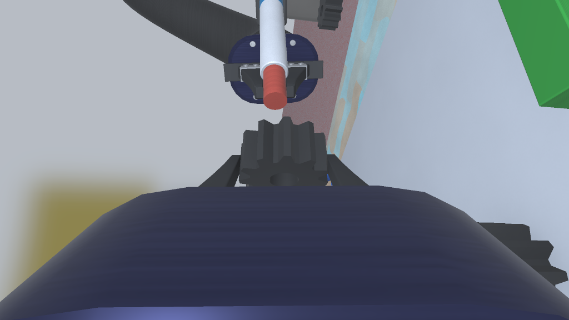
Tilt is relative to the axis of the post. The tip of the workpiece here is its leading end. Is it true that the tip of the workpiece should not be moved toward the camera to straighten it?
Yes
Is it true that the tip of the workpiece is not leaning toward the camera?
No
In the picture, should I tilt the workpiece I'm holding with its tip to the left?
Yes
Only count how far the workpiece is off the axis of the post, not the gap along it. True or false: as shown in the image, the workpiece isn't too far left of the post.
True
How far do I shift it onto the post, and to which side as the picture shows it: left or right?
3.4 mm to the left
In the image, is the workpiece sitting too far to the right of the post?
Yes
